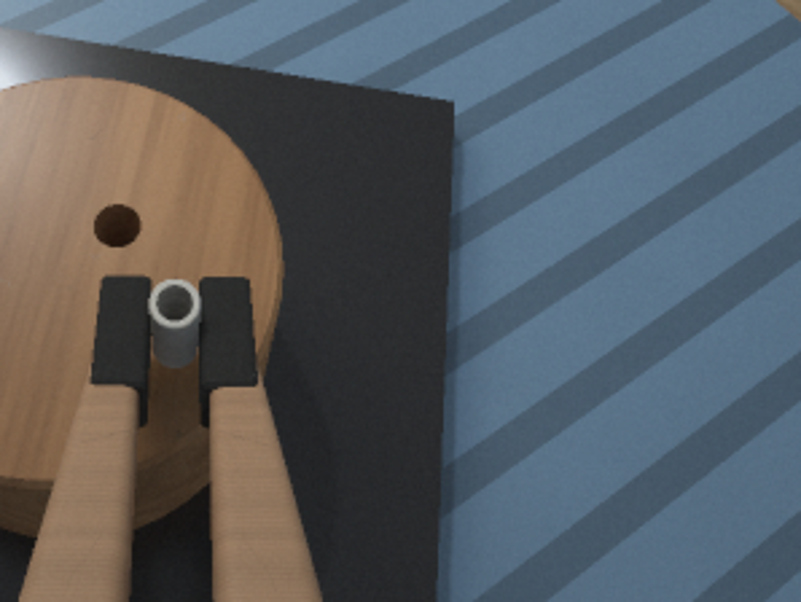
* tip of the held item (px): [175, 344]
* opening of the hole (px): [117, 225]
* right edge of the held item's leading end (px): [198, 343]
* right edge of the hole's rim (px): [141, 224]
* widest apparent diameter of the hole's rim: 48 px
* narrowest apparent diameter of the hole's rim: 43 px
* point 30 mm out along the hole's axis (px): [106, 115]
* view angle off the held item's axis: 17.5°
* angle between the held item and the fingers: 63.2°
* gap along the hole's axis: 3.4 mm
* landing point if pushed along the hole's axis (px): [175, 353]
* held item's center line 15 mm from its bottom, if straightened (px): [175, 300]

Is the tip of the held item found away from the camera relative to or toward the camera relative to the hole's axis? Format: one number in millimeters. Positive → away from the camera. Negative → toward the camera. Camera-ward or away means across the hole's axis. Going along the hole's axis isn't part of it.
-19.5

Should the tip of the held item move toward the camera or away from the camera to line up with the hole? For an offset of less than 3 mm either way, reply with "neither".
away
